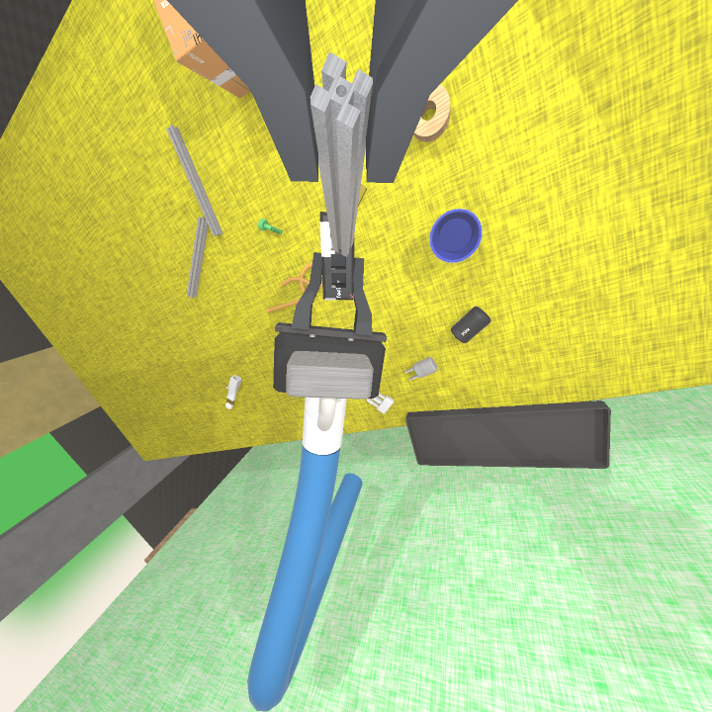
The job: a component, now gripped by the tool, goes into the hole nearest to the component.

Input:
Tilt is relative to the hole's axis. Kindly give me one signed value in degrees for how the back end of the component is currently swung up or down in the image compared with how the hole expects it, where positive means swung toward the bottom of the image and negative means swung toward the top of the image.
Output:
-17°
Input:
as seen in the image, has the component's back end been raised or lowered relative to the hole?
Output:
it's been raised.
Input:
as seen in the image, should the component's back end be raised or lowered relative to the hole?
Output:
it should be lowered.
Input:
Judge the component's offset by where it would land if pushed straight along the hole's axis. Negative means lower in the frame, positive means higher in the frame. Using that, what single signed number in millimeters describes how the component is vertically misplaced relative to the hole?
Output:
-2.1 mm
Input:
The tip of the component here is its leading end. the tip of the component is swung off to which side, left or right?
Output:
right
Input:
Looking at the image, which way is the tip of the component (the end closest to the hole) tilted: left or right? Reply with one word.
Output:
right
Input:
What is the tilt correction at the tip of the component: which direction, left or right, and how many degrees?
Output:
Left, 2°
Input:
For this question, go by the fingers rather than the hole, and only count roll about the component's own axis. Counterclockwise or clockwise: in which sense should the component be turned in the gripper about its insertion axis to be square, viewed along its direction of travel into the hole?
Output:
Counterclockwise
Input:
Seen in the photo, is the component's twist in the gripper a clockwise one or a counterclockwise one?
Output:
It's a clockwise twist.
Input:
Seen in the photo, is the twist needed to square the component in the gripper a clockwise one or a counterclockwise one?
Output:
It's a counterclockwise twist.
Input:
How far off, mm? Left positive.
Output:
-3.0 mm
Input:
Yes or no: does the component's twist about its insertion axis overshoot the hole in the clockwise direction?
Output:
Yes
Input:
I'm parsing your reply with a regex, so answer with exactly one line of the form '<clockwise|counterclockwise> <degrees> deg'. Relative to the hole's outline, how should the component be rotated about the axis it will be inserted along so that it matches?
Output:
counterclockwise 27 deg
